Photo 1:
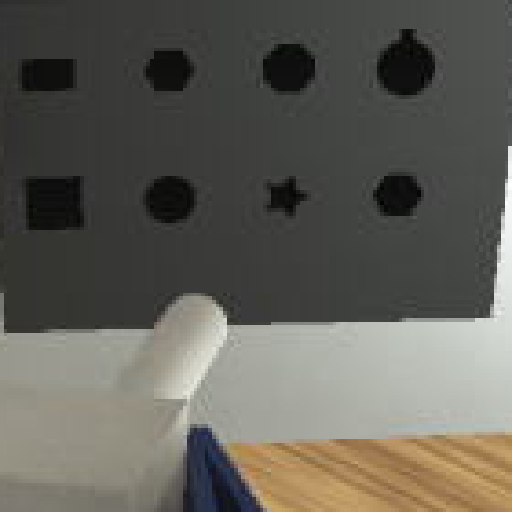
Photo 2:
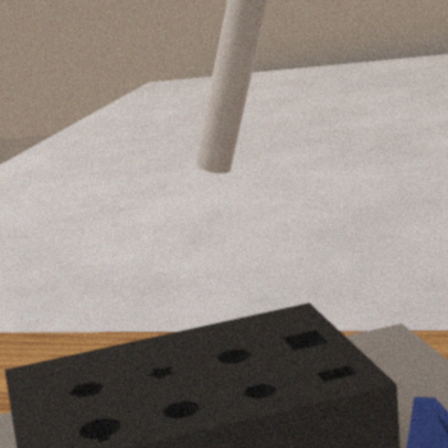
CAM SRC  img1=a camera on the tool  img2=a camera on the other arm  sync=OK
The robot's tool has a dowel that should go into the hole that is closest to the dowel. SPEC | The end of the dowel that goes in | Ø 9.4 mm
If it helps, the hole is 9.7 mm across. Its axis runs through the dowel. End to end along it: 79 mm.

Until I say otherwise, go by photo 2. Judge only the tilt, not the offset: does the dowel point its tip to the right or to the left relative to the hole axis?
left
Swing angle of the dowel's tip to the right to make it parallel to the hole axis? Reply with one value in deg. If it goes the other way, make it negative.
18
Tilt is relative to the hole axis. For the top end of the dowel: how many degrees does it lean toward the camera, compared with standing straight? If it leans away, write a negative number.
+7°
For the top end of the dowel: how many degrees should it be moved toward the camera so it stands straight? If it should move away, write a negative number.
-7°
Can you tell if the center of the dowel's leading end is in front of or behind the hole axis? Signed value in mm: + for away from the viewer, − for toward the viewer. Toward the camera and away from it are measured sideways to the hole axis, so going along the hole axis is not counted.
-4
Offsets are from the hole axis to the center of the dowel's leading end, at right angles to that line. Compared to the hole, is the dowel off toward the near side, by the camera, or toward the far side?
Toward the near side, 4 mm.
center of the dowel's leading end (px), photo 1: (196, 324)
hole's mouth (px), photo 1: (170, 199)
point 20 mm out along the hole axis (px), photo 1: (178, 244)
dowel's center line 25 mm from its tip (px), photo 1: (157, 382)
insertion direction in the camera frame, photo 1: [0.01, -0.52, 0.85]
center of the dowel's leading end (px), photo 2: (213, 166)
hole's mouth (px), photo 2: (234, 356)
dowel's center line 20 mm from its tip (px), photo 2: (228, 90)
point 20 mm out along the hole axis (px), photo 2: (225, 291)
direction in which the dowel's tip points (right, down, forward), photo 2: [-0.18, 0.84, 0.52]
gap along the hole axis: 56 mm
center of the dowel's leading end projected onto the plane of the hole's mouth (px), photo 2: (237, 361)
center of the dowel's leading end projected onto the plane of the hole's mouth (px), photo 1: (170, 180)
